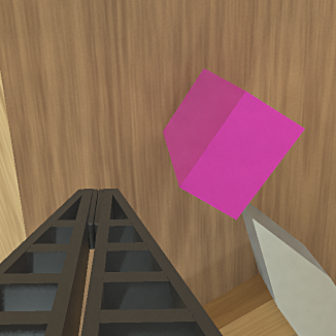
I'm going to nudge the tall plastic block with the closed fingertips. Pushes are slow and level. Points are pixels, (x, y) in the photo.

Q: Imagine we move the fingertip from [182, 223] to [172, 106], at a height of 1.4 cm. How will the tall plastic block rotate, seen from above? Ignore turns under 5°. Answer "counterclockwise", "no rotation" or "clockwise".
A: clockwise

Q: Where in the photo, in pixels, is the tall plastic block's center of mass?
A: [217, 130]

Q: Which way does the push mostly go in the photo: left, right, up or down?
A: up
